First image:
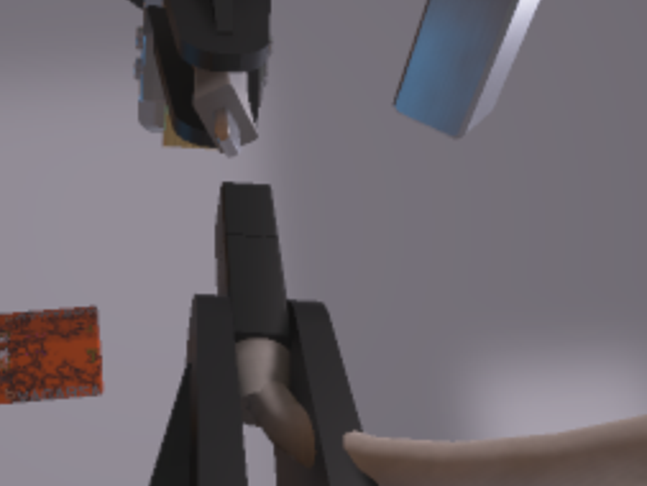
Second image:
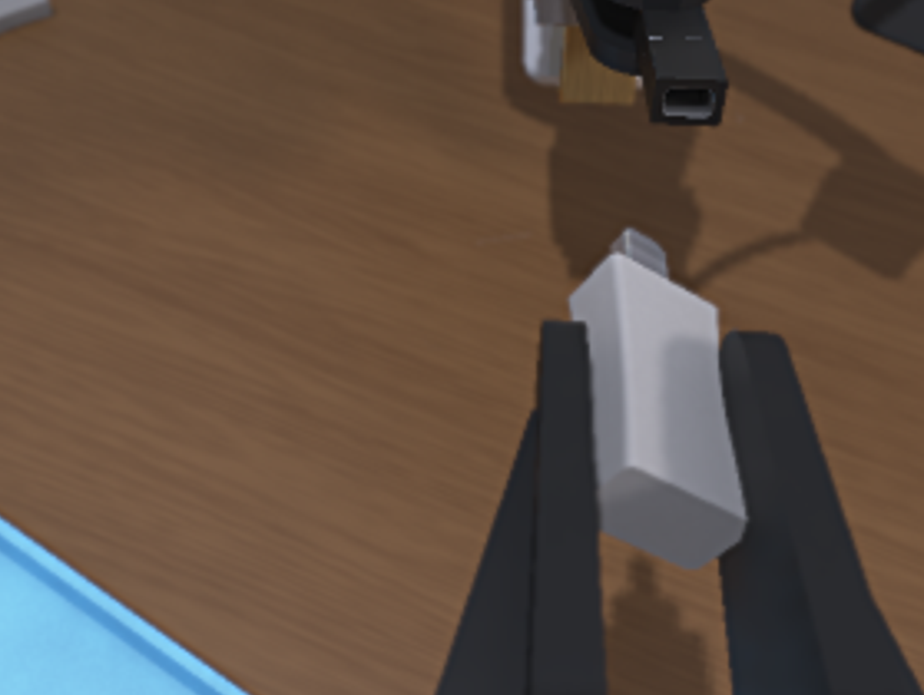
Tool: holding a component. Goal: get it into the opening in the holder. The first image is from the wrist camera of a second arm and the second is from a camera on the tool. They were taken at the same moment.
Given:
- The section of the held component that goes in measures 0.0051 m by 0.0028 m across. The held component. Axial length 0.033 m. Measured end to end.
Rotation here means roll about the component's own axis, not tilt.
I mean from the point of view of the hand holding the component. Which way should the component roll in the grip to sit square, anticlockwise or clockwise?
Anticlockwise

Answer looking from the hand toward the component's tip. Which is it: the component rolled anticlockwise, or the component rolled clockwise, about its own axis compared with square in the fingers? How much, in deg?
Clockwise, 31°
